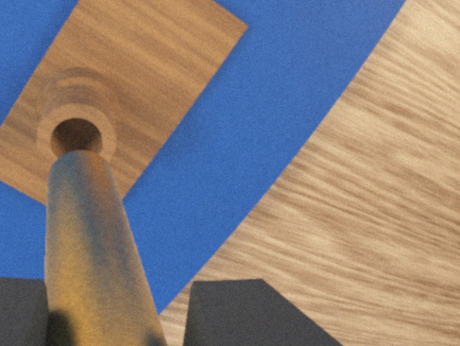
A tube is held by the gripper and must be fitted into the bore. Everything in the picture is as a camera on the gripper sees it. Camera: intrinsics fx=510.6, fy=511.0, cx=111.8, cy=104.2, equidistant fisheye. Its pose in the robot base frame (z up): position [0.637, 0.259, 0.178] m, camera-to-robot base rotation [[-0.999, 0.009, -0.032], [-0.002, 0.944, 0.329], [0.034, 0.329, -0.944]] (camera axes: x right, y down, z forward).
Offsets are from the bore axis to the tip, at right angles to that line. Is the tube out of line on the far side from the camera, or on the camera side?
On the camera side, 13.5 mm.

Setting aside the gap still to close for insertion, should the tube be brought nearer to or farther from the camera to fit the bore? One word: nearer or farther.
farther

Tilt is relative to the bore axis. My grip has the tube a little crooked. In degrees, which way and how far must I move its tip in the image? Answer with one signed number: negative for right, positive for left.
-4°

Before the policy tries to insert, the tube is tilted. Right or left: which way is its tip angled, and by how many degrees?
Left, 4 degrees

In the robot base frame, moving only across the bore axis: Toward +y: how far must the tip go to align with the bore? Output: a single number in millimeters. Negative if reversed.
13.3

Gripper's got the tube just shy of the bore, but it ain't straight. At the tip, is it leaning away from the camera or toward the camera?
Away

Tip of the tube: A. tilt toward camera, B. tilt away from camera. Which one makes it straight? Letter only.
A

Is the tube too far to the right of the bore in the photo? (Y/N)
Y

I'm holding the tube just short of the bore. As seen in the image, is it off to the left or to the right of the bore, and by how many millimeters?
To the right, 1.5 mm

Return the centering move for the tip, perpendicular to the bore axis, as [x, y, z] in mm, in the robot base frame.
[2.6, 13.3, 0.0]

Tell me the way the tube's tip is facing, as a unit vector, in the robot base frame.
[0.07, 0.10, -0.99]

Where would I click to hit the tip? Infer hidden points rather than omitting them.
[80, 181]

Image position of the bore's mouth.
[76, 142]

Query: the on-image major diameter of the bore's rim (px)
52 px

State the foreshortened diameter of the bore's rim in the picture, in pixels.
48 px

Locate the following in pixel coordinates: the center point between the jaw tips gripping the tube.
[117, 327]

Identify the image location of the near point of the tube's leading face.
[82, 150]

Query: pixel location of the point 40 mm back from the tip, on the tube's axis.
[101, 324]

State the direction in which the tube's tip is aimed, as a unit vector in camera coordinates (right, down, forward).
[-0.11, -0.23, 0.97]

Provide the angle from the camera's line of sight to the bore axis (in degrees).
23°

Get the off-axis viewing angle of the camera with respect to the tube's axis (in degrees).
22°

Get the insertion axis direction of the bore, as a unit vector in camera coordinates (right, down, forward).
[-0.03, -0.33, 0.94]

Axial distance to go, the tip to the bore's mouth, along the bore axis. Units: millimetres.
48.1 mm

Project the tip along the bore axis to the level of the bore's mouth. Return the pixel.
[85, 95]
